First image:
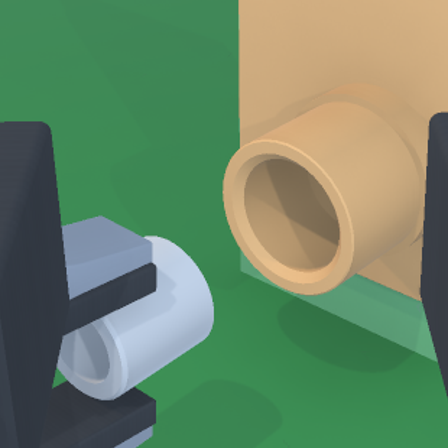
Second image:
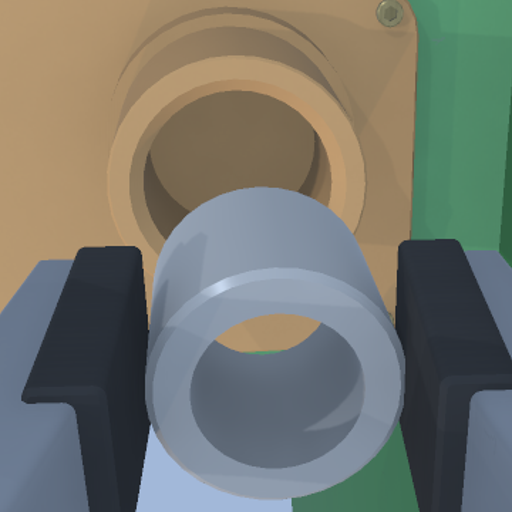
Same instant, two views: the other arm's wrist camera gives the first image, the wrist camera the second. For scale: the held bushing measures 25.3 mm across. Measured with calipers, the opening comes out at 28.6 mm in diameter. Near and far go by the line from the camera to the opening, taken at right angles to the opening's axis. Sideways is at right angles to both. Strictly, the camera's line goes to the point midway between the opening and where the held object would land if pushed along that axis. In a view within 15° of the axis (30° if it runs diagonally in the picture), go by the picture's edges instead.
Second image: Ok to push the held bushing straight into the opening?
Yes. It's lined up and straight, so push it straight in.
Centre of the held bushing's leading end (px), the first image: (169, 290)
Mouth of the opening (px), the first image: (285, 219)
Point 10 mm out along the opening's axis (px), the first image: (257, 236)
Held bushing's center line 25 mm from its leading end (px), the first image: (81, 344)
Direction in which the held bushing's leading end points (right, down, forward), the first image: [0.62, -0.40, 0.67]
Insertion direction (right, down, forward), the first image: [0.62, -0.40, 0.67]
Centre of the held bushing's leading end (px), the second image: (261, 290)
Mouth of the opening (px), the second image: (239, 189)
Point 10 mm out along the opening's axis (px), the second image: (242, 210)
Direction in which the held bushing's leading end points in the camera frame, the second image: [-0.12, -0.44, 0.89]
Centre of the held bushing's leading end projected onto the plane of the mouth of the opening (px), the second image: (246, 194)
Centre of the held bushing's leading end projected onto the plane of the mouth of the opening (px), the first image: (282, 222)
